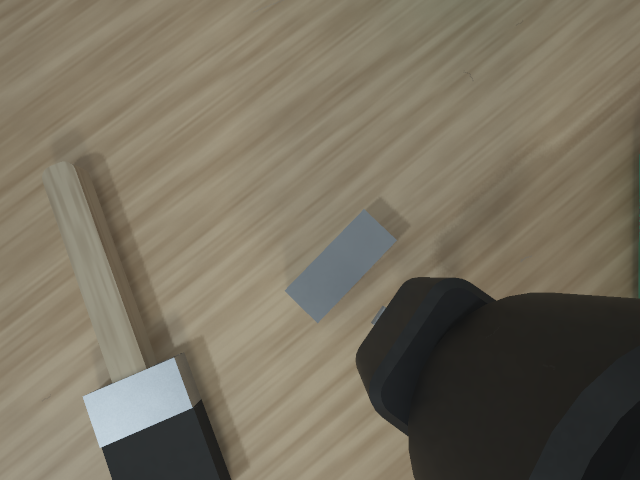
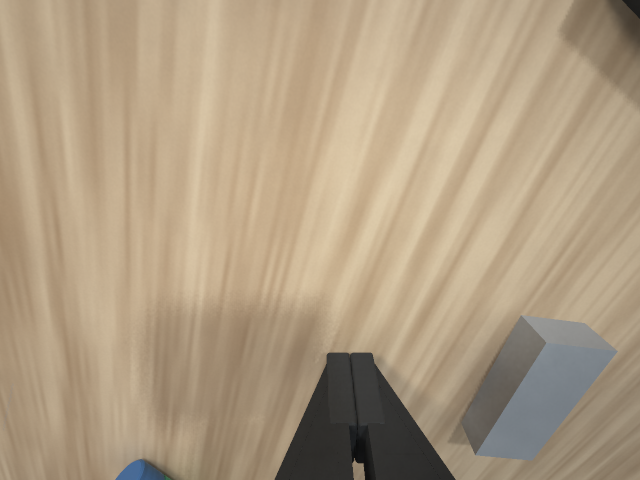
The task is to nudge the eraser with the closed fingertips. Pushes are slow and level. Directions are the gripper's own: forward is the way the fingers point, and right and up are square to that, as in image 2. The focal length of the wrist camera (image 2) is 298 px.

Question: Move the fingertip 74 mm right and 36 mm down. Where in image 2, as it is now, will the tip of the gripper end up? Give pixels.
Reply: (525, 433)

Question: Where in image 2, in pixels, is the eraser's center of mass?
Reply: (526, 392)

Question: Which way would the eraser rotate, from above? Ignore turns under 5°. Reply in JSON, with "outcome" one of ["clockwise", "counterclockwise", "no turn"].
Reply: {"outcome": "counterclockwise"}

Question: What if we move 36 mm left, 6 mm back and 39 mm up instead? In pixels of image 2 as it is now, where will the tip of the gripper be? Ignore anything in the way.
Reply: (230, 290)
